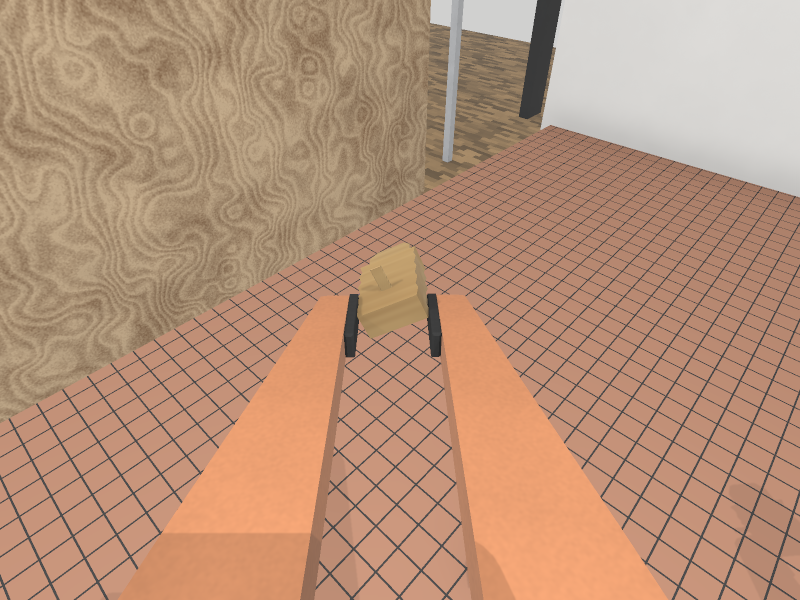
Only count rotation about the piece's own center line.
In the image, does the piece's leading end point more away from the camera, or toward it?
Away

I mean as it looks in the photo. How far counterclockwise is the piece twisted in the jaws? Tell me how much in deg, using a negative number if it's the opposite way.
+24

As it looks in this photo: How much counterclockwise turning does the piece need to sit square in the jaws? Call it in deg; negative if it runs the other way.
-24

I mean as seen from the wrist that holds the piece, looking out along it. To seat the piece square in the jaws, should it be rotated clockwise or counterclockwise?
Clockwise

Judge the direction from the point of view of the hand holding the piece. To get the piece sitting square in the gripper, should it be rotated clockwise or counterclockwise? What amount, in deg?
Clockwise, 24°
